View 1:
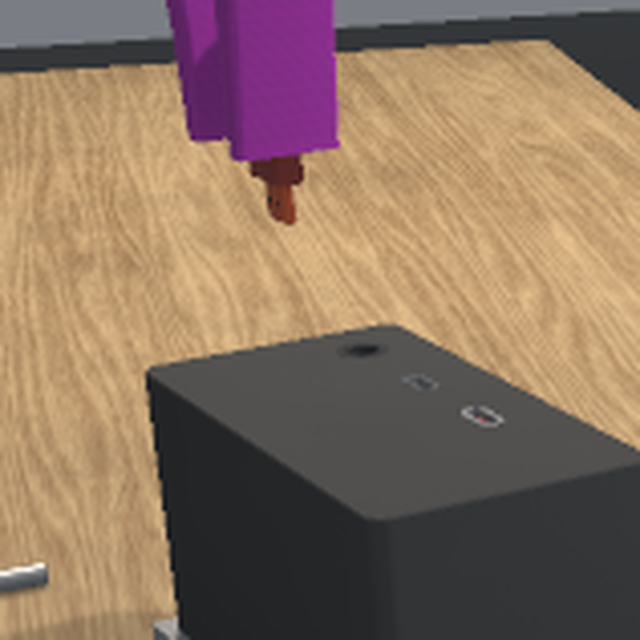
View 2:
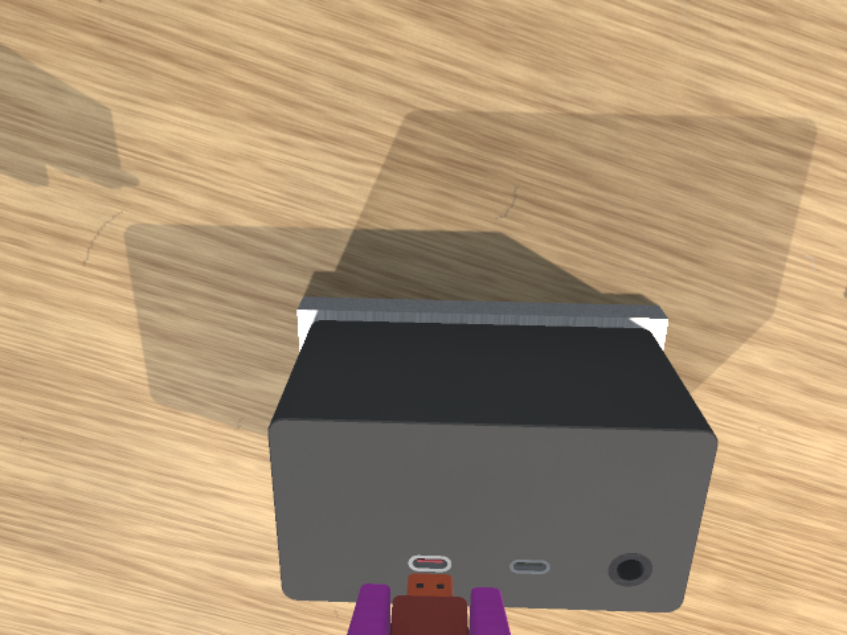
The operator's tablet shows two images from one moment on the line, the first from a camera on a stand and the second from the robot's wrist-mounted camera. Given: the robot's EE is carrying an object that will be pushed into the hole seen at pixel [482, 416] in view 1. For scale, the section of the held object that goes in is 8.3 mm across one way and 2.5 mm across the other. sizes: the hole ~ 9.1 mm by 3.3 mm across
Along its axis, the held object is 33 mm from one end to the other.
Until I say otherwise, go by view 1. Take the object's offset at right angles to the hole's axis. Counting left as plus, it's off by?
33.1 mm
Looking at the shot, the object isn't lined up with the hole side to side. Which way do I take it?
Right
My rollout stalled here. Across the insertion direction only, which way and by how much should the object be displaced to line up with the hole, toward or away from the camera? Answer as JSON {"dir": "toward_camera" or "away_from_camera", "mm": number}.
{"dir": "away_from_camera", "mm": 15.3}
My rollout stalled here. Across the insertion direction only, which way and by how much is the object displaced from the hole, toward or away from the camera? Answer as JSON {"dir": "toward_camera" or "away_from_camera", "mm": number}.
{"dir": "toward_camera", "mm": 15.3}
